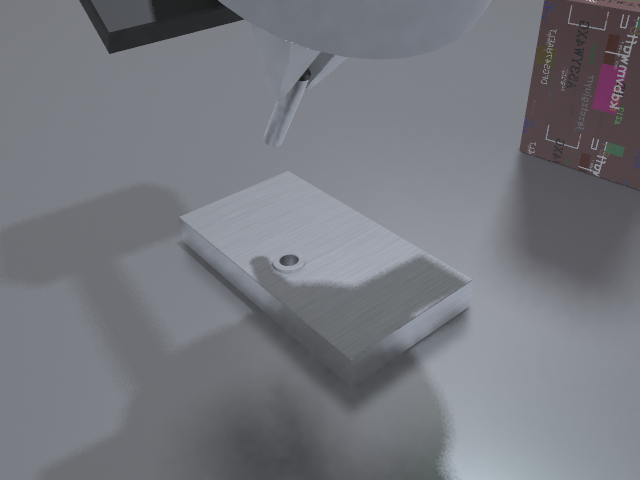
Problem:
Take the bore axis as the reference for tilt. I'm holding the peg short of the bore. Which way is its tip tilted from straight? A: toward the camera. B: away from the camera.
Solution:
B

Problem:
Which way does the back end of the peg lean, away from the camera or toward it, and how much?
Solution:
Toward the camera, 30 degrees.

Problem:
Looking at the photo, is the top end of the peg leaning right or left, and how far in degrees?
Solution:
Right, 16°

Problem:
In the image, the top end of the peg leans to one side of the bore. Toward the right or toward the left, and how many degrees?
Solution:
Toward the right, 16°

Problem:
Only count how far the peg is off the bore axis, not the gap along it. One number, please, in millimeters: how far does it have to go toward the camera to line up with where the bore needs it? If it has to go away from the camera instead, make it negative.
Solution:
+8.6 mm

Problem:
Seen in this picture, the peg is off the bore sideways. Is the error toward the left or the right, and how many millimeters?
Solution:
Toward the left, 2.2 mm
